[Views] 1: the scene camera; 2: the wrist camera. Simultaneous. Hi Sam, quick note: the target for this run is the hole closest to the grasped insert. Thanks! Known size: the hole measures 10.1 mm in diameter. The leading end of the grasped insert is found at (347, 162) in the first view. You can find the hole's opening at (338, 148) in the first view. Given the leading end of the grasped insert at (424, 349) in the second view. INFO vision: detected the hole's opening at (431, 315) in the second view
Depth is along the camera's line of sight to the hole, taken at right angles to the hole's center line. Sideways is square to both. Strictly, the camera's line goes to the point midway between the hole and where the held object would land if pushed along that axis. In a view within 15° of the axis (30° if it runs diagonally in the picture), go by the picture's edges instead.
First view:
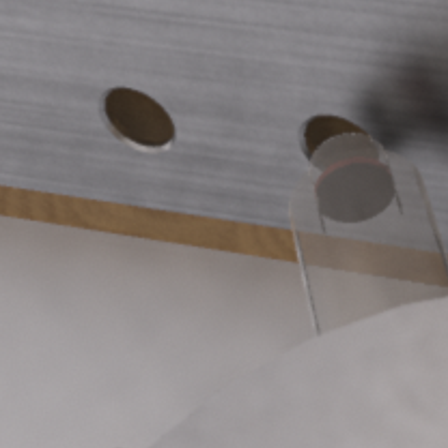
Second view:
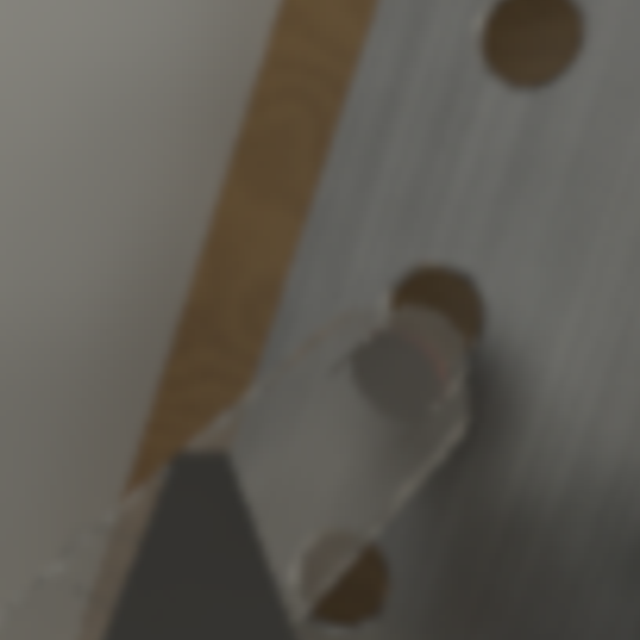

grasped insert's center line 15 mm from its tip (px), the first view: (368, 242)
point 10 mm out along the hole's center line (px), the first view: (305, 199)
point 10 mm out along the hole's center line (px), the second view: (401, 307)
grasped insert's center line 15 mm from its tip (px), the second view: (349, 424)
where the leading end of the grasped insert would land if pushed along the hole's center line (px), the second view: (435, 351)
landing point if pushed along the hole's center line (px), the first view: (360, 142)
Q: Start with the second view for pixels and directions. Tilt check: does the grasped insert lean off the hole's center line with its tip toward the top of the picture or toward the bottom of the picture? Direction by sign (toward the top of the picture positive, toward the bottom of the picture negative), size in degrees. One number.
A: 32.6
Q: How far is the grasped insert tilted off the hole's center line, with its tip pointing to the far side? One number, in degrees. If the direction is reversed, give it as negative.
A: -6.6
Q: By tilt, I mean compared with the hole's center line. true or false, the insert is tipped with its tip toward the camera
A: true
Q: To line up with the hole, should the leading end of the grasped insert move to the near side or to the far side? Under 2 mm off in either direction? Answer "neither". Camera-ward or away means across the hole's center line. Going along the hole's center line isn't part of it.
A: neither
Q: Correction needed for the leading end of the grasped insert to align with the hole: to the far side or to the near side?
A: far side
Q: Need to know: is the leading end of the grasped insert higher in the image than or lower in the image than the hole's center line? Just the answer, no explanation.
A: lower
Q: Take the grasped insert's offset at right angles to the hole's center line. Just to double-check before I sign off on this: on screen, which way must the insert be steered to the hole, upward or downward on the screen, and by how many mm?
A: Upward, 3.5 mm
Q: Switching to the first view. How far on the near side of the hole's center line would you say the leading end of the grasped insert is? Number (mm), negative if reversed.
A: 3.2
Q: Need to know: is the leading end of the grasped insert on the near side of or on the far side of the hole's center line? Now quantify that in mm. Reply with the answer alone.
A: 3.2 mm to the near side
